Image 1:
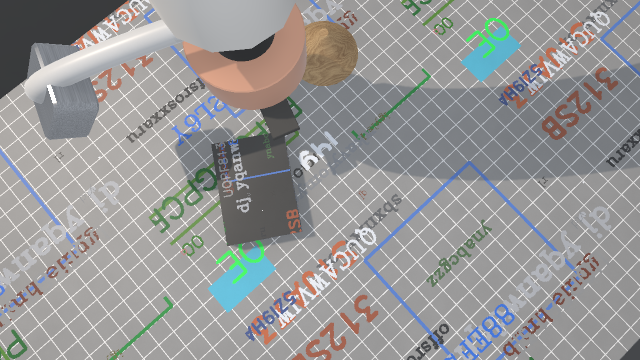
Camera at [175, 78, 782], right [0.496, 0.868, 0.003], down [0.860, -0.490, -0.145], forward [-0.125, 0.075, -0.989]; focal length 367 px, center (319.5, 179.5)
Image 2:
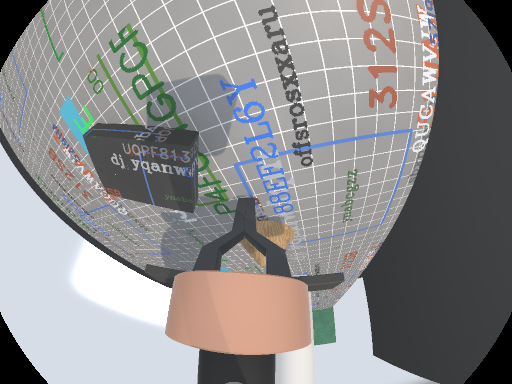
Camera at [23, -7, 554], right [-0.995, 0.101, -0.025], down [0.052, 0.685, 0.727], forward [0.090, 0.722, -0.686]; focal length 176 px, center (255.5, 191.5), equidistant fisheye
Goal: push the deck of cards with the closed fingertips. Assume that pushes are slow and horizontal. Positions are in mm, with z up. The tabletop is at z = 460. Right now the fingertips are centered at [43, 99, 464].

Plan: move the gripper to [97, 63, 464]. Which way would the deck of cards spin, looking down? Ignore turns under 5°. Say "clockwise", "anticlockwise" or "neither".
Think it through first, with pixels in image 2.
The push goes from [246, 202] to [168, 173].
In image 2, it goes mostly left.
The center of mass is at [140, 168]. Projected to the push's height, it's at [143, 164].
The push's line passes through the center of mass.
Pushing left, through the center of mass, slides it with almost no turn.
Answer: neither

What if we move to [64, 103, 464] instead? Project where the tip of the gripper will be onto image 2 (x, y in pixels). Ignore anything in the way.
[222, 206]
